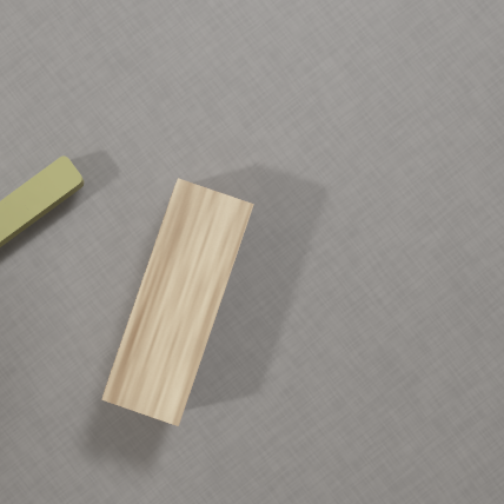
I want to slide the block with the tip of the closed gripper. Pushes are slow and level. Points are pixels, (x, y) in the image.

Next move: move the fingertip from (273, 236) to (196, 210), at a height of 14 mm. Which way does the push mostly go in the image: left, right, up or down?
left

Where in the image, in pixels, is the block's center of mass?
(176, 300)

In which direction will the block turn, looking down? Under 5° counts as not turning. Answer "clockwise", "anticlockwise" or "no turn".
anticlockwise
